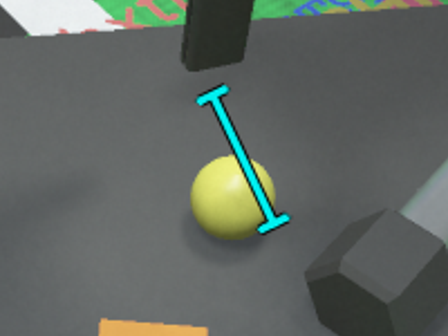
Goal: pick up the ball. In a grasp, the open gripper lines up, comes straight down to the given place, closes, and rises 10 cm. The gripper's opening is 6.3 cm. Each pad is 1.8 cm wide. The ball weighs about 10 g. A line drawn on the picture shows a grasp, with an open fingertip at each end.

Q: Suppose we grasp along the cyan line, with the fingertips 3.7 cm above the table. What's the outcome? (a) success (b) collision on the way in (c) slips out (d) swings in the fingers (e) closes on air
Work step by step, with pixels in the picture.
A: Open fingertips: (212, 95) and (273, 223)
Way in: clear.
Between the pads: nothing. They close 0.5 cm short of it.
Answer: e
